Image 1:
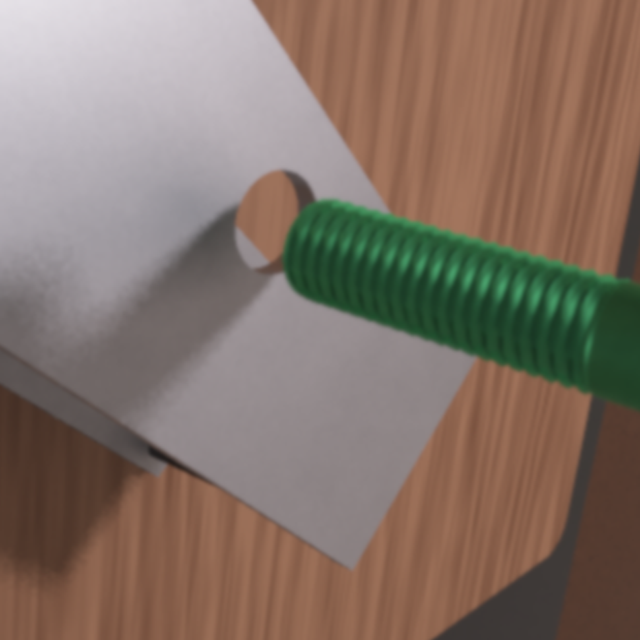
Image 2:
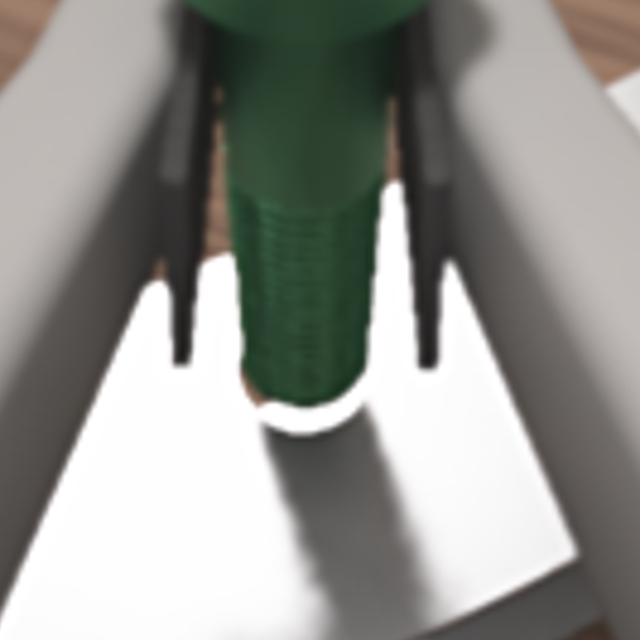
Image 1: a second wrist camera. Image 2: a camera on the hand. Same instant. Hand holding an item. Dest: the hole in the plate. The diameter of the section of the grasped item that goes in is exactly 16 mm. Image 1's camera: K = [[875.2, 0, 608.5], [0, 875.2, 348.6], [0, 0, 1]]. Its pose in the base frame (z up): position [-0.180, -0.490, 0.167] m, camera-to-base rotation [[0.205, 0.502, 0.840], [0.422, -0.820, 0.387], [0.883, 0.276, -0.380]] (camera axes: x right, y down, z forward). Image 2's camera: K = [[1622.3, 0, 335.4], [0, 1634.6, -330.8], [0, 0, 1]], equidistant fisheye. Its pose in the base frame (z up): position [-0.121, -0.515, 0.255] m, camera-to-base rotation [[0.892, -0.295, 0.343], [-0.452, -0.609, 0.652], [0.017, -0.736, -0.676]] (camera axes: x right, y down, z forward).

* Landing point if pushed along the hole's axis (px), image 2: (304, 388)
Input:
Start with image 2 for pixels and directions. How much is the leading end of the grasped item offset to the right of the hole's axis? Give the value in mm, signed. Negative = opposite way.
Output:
0.3
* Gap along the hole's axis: 11.2 mm
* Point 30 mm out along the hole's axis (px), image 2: (302, 261)
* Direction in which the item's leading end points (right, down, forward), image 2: [-0.02, 0.74, 0.68]
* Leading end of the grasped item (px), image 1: (319, 249)
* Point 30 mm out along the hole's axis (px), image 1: (432, 269)
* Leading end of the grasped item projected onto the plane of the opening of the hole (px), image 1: (264, 232)
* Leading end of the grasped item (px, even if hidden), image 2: (305, 353)
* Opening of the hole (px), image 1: (278, 223)
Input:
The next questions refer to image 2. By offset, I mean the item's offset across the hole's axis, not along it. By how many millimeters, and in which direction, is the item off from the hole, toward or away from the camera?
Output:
2.9 mm toward the camera
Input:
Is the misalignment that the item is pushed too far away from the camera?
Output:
No
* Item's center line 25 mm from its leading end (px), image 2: (305, 260)
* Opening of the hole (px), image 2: (302, 367)
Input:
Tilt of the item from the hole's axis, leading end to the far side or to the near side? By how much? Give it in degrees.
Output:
0.0°
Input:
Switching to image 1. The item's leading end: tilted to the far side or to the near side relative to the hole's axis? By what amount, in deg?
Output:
0.0°
